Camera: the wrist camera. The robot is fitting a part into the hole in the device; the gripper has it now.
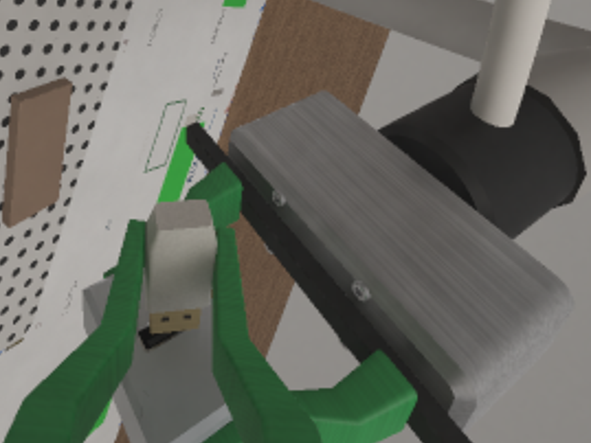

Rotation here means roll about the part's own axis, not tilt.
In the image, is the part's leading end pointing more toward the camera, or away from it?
away
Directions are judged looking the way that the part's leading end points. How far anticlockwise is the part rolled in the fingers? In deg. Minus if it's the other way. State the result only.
11
